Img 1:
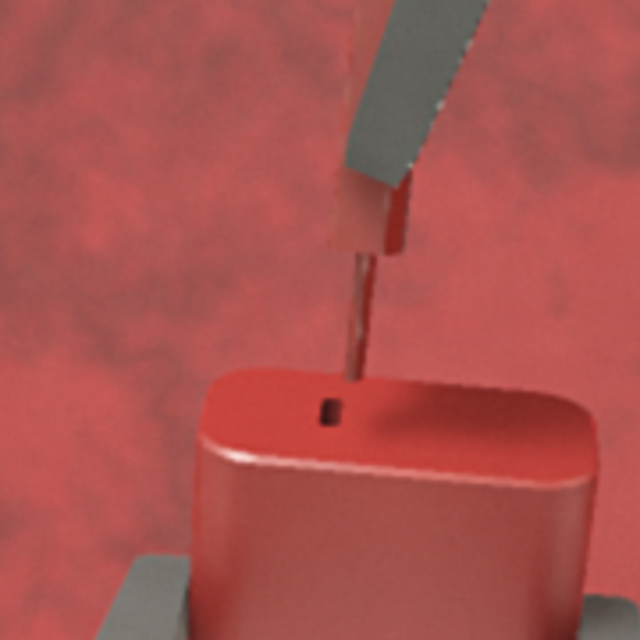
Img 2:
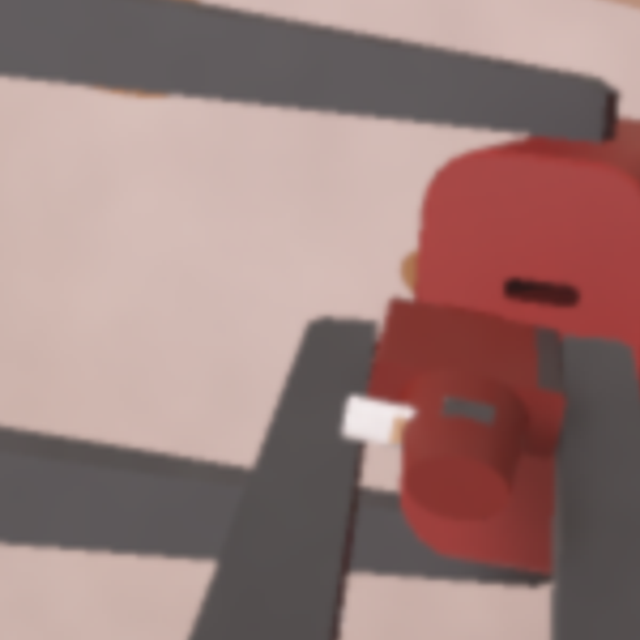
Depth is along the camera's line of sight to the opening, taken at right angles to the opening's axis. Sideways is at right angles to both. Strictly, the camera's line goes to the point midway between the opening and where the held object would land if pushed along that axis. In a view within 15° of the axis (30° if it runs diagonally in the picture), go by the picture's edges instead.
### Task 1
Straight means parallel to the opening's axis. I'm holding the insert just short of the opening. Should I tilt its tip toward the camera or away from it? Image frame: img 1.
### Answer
Away from the camera.
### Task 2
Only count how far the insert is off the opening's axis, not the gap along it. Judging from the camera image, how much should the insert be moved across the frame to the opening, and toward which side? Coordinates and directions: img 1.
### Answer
1 mm toward the left
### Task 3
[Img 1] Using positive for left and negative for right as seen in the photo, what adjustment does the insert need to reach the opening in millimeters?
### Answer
+1 mm
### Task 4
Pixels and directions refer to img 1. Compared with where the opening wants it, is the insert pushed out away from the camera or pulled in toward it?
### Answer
Pulled in
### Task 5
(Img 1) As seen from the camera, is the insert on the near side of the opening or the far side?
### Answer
near
